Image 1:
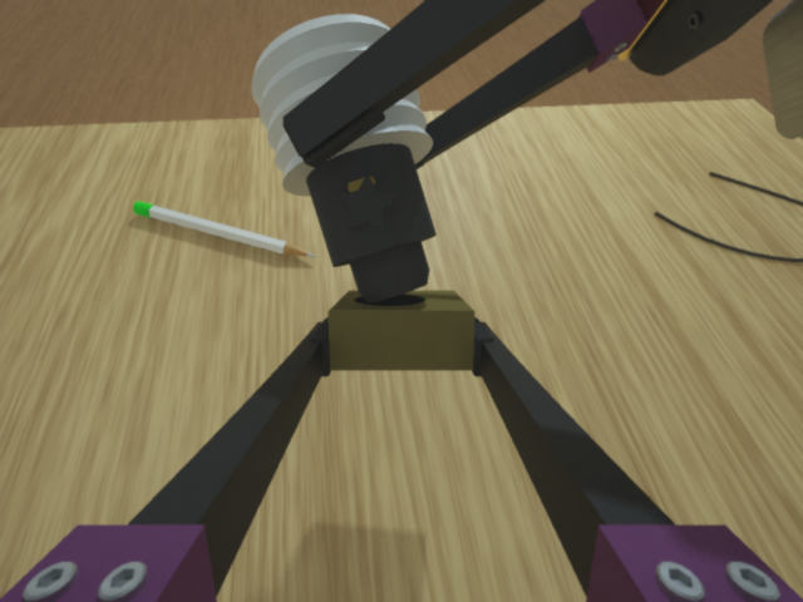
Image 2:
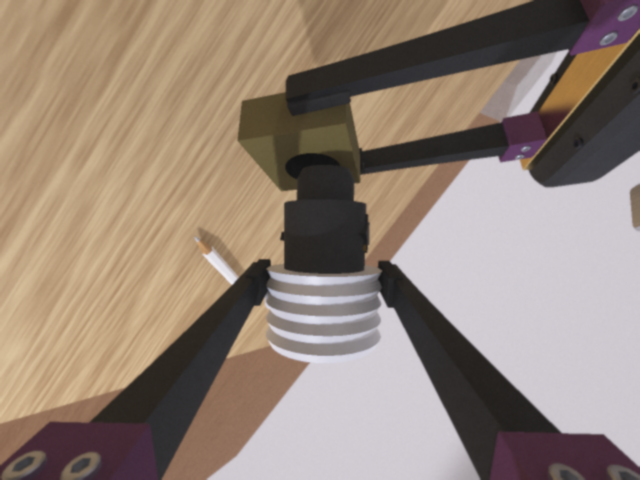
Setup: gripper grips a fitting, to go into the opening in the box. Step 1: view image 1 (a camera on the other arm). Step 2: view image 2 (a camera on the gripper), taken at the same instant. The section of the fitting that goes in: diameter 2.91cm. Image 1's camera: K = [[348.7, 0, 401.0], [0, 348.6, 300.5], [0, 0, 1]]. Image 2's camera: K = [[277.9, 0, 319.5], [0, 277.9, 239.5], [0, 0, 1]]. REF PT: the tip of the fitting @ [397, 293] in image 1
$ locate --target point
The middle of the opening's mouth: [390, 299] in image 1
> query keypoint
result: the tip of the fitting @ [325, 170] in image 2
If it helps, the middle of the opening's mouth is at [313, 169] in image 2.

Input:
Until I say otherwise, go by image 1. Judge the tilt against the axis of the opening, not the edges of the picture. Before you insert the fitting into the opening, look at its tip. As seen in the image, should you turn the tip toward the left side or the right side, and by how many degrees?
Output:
The left side, 17 degrees

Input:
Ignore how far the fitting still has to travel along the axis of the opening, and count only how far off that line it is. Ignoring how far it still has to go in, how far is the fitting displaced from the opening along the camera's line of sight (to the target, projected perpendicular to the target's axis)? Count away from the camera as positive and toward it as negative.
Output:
-8 mm

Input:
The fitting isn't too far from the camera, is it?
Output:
No, it isn't.

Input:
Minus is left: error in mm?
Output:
3 mm

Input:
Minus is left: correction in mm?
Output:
-3 mm

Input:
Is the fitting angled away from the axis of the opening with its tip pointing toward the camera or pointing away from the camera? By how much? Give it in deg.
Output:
Toward, 5 degrees

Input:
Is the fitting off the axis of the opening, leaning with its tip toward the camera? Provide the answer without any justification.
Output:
Yes
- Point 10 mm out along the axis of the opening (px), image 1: [390, 275]
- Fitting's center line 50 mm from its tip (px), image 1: [358, 167]
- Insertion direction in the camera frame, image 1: [0.00, 0.98, 0.17]
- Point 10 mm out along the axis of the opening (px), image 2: [312, 186]
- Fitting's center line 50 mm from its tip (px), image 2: [324, 269]
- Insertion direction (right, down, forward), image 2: [0.02, -0.96, 0.28]
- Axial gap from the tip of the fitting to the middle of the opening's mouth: 0.004 m
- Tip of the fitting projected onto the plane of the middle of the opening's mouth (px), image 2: [325, 164]
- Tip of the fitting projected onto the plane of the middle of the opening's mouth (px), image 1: [397, 302]
